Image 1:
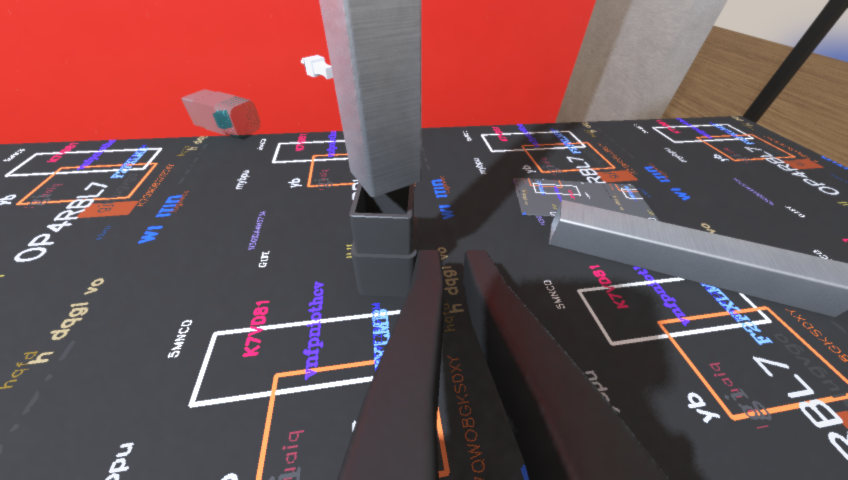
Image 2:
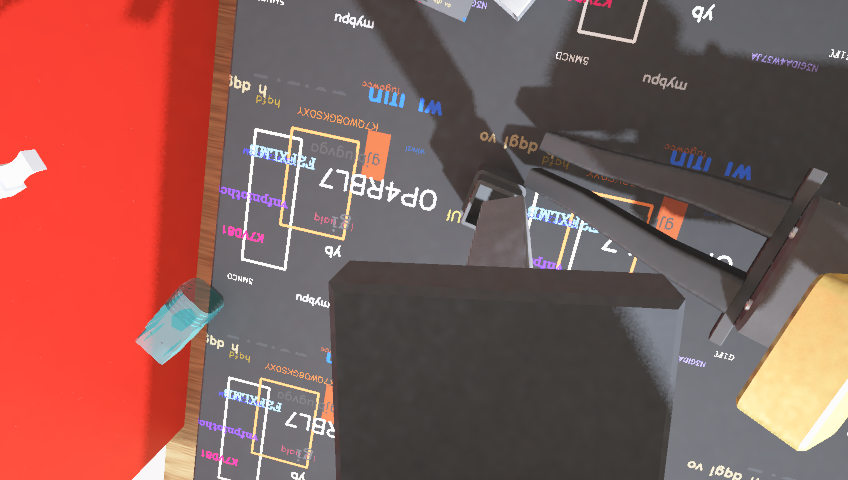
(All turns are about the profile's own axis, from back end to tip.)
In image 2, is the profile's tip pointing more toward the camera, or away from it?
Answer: Away
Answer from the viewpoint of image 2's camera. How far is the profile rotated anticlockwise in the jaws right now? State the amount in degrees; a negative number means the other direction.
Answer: 11
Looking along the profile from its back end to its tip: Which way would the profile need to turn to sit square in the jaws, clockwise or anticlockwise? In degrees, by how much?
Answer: 11 degrees clockwise
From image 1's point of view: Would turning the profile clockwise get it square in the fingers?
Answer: Yes
